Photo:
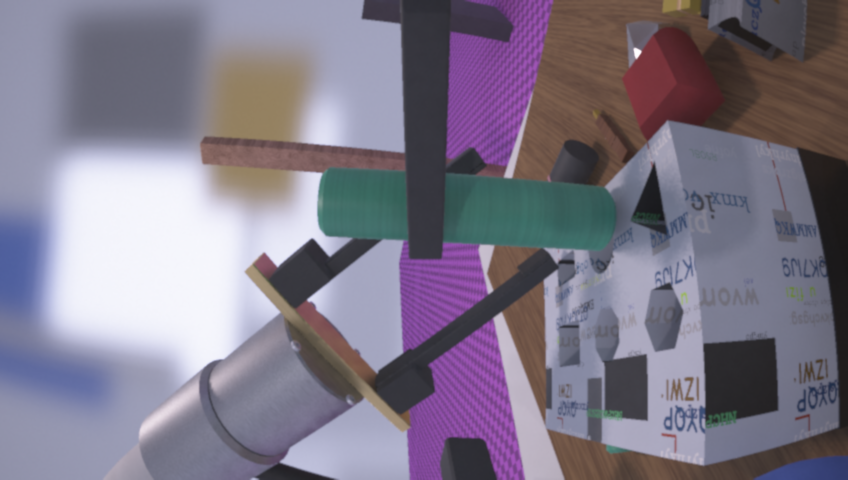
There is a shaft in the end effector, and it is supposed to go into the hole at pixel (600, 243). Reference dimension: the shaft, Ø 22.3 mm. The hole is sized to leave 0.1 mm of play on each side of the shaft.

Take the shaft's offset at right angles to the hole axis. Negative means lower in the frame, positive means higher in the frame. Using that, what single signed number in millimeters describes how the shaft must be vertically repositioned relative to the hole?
-8.8 mm

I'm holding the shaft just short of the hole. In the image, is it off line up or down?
up

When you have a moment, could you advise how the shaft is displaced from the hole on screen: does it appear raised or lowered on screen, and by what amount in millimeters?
Raised, 8.8 mm

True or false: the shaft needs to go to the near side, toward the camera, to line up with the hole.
False

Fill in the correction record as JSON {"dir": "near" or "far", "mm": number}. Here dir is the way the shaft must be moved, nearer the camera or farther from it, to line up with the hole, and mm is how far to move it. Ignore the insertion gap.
{"dir": "far", "mm": 10.0}
